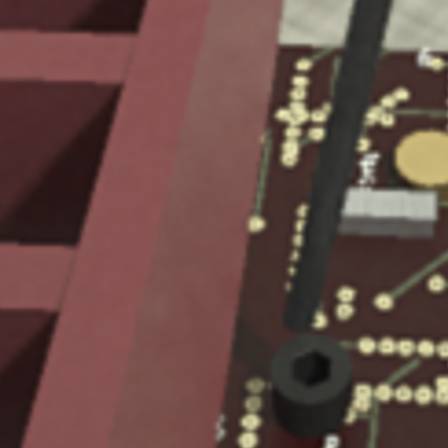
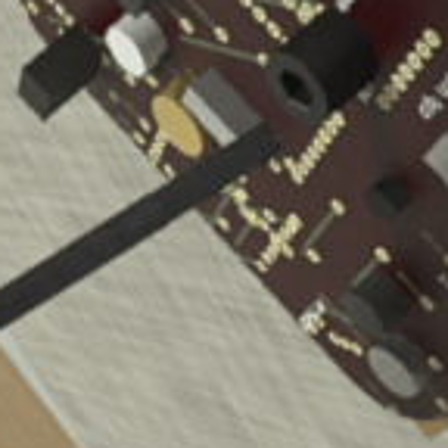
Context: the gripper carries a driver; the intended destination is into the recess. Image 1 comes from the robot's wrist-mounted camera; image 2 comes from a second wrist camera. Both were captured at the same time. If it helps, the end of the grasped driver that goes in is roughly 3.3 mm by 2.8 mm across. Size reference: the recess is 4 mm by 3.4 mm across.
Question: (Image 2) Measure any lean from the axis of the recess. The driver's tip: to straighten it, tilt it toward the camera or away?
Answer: Away, by 12°.
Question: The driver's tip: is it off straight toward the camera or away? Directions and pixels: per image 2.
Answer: Toward, by 12°.
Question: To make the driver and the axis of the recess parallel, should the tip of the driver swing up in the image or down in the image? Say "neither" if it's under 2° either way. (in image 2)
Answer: up
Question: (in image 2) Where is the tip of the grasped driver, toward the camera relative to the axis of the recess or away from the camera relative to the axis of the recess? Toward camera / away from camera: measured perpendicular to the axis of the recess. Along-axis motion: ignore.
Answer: away
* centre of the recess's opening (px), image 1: (311, 367)
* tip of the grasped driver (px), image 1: (298, 322)
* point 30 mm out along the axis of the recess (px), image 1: (306, 122)
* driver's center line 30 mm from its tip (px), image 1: (364, 40)
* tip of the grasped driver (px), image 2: (271, 137)
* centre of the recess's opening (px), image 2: (295, 89)
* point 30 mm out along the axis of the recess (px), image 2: (1, 337)
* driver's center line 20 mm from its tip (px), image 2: (51, 276)
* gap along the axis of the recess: 2.8 mm
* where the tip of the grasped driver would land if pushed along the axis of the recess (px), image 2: (298, 114)
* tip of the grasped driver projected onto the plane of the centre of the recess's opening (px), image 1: (298, 342)
